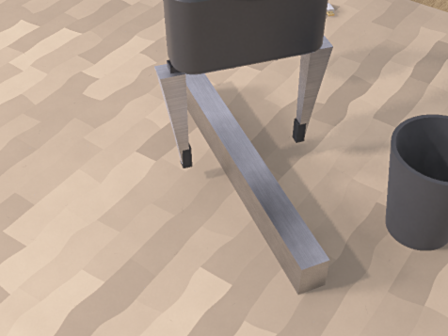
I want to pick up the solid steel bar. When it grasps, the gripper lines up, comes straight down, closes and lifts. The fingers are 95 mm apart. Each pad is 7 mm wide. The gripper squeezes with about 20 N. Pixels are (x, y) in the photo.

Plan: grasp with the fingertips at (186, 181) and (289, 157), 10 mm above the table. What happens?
It's held firmly, and lifts cleanly.
